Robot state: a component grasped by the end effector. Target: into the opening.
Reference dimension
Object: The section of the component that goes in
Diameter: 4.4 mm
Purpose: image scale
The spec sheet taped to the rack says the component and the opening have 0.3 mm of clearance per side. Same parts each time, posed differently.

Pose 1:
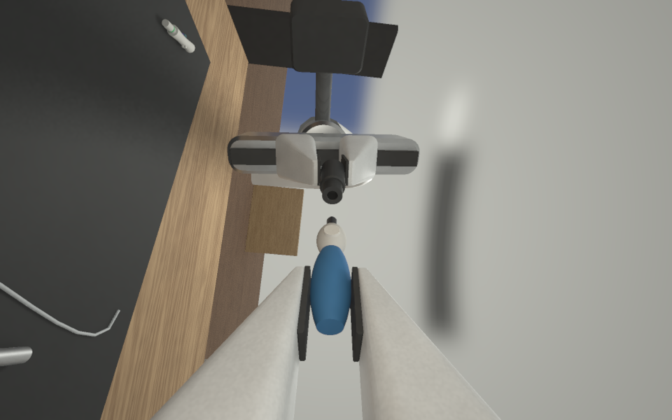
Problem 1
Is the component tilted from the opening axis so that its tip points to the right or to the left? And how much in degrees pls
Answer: 0 deg

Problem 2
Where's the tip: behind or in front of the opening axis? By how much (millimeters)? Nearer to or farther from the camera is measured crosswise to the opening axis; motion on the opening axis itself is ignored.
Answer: 0 mm

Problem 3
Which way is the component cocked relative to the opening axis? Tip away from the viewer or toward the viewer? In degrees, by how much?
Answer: 0 deg
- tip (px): [331, 219]
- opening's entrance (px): [332, 195]
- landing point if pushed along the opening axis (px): [332, 195]
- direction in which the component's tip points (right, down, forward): [0.00, -0.57, 0.82]

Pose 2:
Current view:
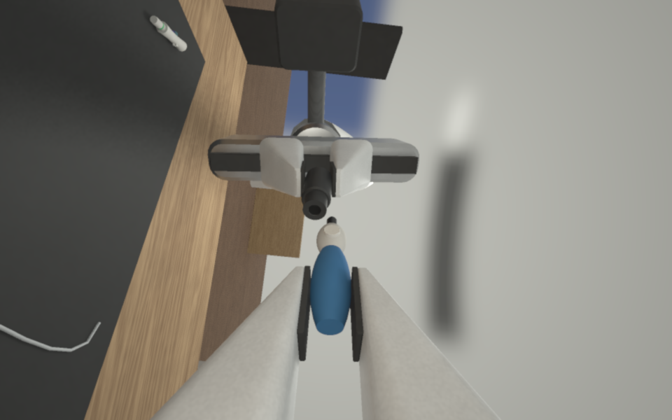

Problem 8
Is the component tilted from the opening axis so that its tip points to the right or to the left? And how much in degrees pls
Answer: left, 1 deg

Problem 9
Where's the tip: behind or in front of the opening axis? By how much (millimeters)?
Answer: behind, 4 mm

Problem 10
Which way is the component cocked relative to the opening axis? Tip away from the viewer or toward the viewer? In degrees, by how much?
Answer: 0 deg
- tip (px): [331, 219]
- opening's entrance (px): [314, 210]
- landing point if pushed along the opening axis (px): [331, 219]
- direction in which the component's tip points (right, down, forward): [0.00, -0.57, 0.82]

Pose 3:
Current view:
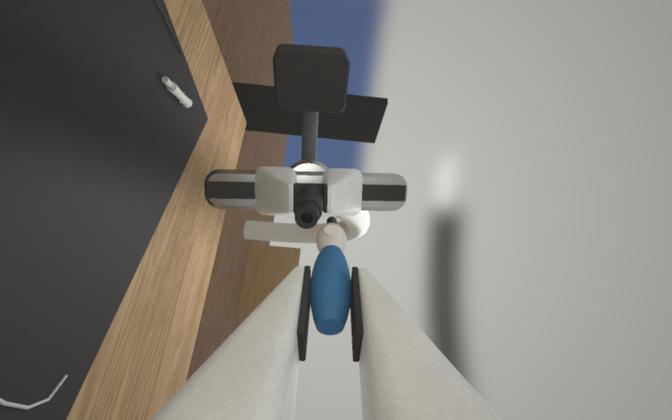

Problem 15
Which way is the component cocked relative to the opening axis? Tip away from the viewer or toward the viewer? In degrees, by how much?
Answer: toward, 12 deg
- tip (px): [331, 219]
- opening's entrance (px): [306, 218]
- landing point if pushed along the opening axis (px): [331, 219]
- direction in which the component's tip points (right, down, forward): [0.00, -0.57, 0.82]
